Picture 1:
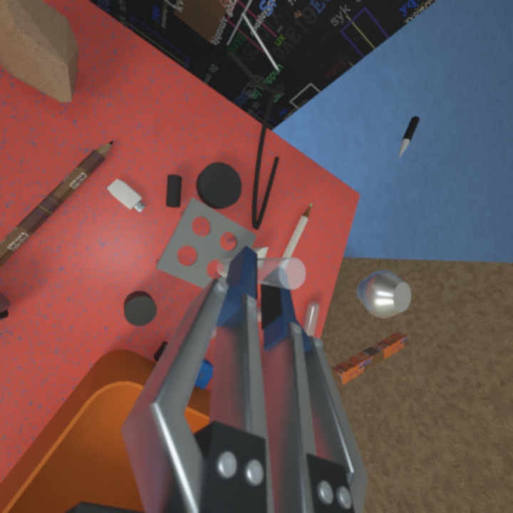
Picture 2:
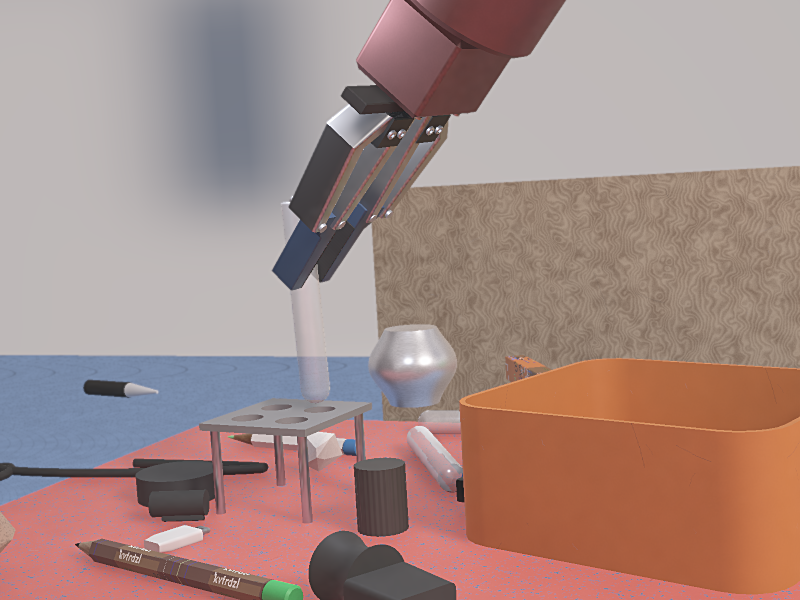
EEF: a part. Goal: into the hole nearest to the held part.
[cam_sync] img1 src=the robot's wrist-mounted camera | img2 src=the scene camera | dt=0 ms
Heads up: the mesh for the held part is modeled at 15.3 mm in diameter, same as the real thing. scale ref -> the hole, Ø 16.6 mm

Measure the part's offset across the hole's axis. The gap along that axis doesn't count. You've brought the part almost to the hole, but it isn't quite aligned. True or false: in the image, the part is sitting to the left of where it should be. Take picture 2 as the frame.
True
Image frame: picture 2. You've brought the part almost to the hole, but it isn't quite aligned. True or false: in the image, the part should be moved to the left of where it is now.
False
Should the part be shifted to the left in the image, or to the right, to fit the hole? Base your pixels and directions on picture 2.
It should be shifted to the right.
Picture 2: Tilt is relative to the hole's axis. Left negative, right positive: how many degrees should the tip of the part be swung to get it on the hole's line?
-2°
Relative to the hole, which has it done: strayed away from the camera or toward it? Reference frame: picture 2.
away
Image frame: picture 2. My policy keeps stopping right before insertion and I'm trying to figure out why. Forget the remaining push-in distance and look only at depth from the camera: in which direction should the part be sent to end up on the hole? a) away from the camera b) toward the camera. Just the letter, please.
b
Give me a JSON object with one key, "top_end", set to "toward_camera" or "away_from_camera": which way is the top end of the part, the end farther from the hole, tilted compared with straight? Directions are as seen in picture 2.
{"top_end": "toward_camera"}
